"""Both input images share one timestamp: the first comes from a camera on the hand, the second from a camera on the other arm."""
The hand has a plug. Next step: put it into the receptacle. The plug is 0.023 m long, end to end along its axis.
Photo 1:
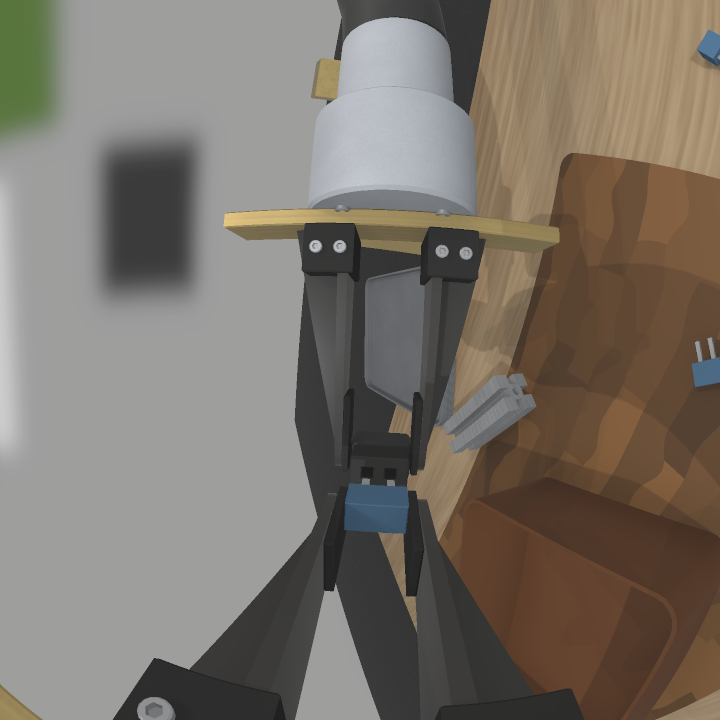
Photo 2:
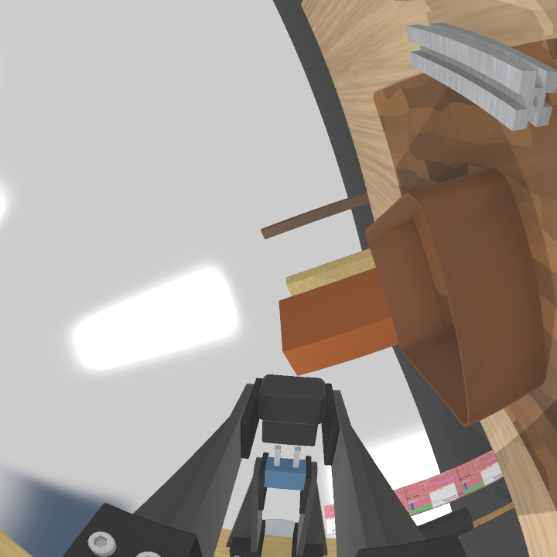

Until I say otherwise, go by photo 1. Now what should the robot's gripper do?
It's lined up and straight, so guide it straight in.
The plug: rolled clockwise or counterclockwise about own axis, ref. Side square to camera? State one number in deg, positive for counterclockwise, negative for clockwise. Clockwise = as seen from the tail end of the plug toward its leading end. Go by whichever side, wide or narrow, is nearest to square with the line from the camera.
0
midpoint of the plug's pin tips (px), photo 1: (378, 482)
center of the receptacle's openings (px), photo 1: (378, 473)
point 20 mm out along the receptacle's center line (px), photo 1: (377, 502)
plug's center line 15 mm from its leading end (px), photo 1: (376, 505)
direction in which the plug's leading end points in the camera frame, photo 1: [0.07, -0.13, 0.99]
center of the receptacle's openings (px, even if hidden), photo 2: (289, 435)
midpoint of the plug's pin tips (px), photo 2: (287, 448)
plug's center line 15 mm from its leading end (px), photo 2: (285, 471)
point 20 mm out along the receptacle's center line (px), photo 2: (285, 468)
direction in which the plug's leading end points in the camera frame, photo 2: [0.05, -0.99, -0.14]
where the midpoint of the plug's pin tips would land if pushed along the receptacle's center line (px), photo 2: (289, 435)
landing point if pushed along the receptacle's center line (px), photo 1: (378, 473)
